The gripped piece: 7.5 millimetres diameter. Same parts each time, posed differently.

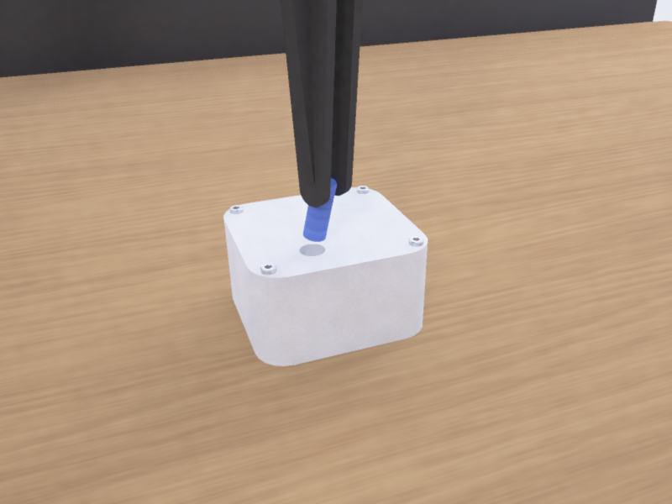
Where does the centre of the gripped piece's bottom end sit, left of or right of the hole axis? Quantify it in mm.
right, 0.8 mm

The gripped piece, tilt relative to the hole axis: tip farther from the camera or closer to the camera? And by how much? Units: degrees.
farther, 3°

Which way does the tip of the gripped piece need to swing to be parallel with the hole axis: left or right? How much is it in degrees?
right, 11°

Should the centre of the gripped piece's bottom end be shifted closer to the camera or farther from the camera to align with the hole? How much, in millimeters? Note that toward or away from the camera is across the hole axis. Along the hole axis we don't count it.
closer, 1.0 mm

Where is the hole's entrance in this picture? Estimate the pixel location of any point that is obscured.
(312, 249)

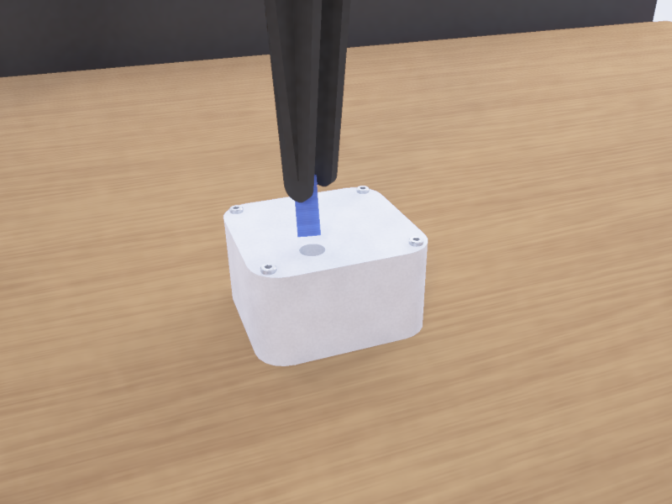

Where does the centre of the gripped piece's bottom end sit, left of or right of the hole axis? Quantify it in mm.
left, 0.8 mm

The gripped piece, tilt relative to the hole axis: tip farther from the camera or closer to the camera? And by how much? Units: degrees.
closer, 25°

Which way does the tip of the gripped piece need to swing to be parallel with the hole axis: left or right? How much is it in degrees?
left, 2°

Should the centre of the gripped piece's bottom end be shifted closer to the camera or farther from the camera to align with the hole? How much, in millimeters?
closer, 1.0 mm

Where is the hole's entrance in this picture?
(312, 249)

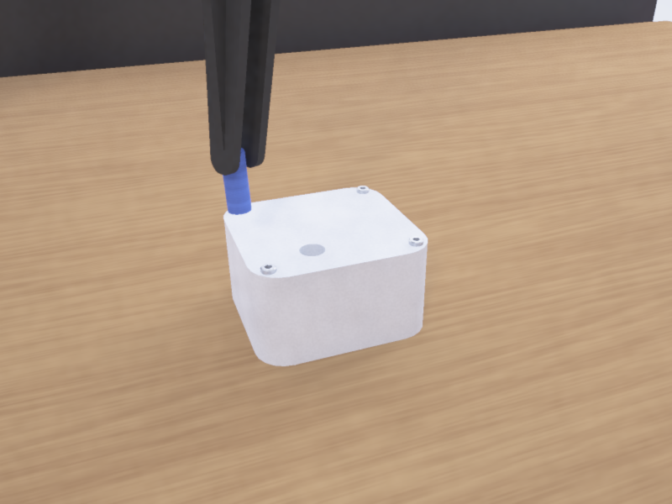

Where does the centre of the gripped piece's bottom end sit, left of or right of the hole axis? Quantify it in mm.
left, 22.0 mm

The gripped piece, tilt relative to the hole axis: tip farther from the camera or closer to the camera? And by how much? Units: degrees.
closer, 2°

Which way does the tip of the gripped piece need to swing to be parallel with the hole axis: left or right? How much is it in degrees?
left, 2°

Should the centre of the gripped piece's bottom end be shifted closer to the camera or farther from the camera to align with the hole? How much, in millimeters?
closer, 6.0 mm

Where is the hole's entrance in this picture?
(312, 249)

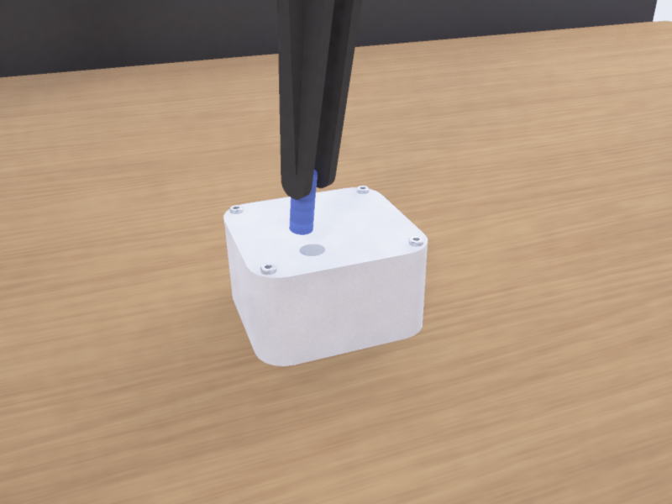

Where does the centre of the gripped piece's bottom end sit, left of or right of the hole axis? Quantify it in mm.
left, 3.2 mm

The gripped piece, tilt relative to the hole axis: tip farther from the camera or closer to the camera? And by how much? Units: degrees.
farther, 5°

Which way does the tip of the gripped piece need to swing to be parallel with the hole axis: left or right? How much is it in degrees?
right, 5°

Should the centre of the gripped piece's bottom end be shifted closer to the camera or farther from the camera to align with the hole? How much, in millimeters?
farther, 2.6 mm

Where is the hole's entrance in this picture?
(312, 249)
